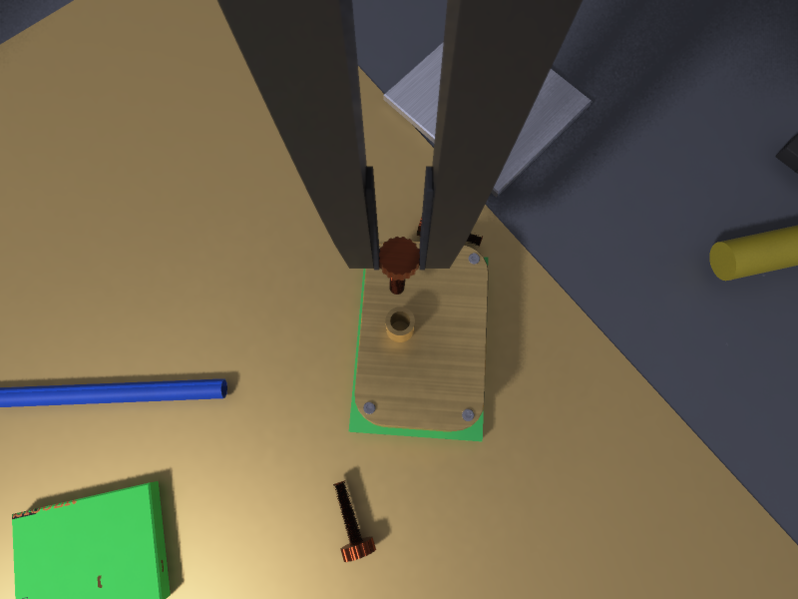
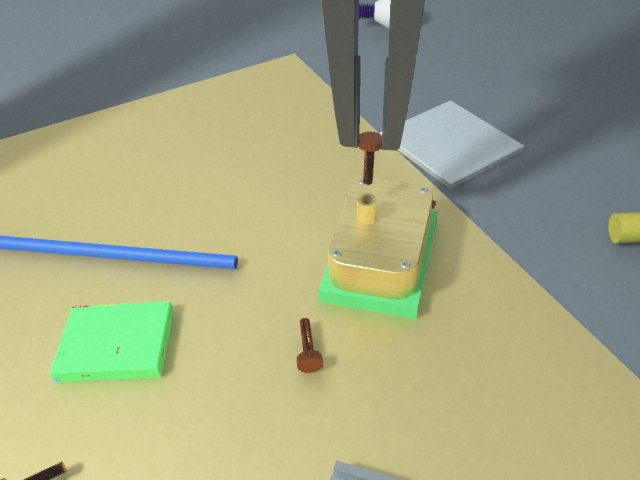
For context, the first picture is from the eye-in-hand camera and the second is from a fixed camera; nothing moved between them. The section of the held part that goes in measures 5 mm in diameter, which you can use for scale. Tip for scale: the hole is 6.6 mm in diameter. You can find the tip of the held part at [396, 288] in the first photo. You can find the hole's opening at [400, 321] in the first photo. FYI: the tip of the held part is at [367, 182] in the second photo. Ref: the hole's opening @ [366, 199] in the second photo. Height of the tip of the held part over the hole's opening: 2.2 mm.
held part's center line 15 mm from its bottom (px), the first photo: [398, 270]
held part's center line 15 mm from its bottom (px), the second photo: [369, 156]
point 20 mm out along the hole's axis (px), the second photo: [366, 167]
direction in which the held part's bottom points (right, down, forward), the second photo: [0.00, 0.77, 0.64]
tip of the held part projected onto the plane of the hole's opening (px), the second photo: [367, 185]
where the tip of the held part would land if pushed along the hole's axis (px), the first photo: [396, 289]

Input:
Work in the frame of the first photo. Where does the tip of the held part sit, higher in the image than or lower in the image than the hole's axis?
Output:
higher

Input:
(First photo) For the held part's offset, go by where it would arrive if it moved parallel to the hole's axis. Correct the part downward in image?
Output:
Yes

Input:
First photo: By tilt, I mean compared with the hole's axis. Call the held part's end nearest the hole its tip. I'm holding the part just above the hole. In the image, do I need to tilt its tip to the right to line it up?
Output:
Yes

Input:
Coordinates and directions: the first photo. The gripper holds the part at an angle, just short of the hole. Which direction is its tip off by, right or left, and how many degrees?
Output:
Left, 2 degrees

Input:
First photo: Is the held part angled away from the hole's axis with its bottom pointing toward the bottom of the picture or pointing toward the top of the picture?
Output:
down

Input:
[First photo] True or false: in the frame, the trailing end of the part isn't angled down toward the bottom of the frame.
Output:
True

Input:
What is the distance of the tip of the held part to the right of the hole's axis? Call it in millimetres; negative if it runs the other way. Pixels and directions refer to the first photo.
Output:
-1

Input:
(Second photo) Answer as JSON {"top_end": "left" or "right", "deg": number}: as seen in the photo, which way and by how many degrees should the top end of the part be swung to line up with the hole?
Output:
{"top_end": "left", "deg": 3}

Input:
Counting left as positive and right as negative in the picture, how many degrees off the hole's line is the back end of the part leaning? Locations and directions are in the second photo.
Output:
-3°
